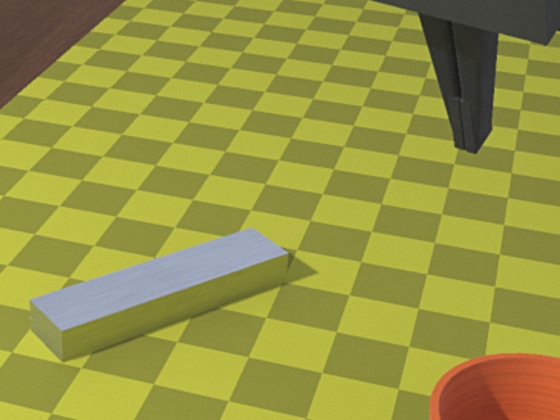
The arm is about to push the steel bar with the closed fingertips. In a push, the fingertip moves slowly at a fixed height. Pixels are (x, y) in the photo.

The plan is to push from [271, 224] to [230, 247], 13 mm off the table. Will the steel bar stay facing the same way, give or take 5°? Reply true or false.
true

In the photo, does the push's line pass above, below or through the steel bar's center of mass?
Through it

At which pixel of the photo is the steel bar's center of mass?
[163, 290]
